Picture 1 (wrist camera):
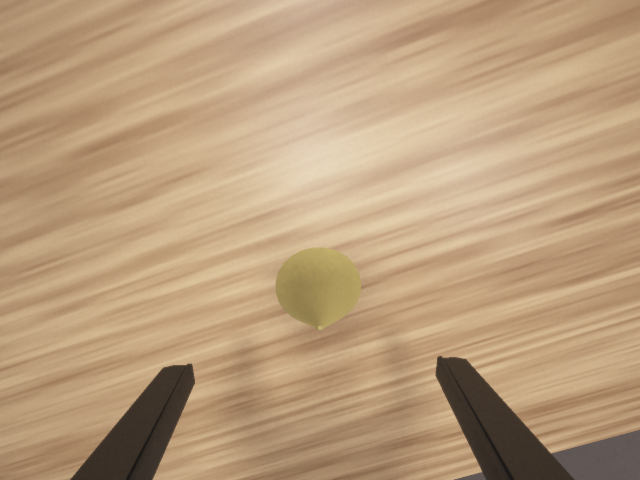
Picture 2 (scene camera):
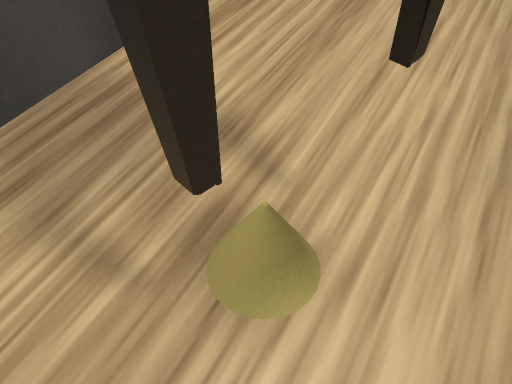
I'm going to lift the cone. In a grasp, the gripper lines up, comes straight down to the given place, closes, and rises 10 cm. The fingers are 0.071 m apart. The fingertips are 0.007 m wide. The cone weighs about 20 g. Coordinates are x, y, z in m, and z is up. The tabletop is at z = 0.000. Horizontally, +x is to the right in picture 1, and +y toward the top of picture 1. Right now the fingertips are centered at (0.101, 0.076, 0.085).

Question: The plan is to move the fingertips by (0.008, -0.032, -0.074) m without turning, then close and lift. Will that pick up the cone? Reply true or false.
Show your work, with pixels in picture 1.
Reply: Open fingertips: (260, 325) and (395, 321)
Their height above the table: 0.011 m
Way in: clear.
The fingers overlap it by 0.008 m from their tips.
They meet a corner or a slope.
That's too steep for friction to hold.
Answer: false
